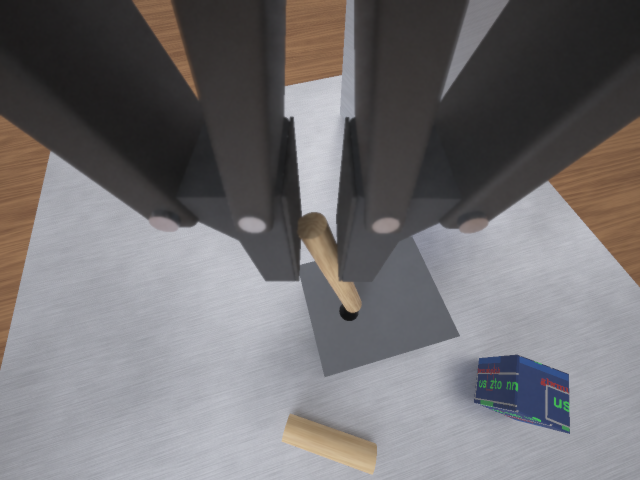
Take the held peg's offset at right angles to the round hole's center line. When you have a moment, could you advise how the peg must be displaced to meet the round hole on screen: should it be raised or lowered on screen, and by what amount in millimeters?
Lowered, 3.0 mm

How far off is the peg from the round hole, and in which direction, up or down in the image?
3.0 mm up

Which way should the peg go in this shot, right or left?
It should go left.

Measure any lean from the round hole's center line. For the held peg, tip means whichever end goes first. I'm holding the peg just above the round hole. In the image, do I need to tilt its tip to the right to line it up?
No

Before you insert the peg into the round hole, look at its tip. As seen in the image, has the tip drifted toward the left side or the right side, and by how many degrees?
The right side, 14 degrees

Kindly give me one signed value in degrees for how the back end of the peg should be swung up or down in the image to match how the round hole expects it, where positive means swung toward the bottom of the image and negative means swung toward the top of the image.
+4°
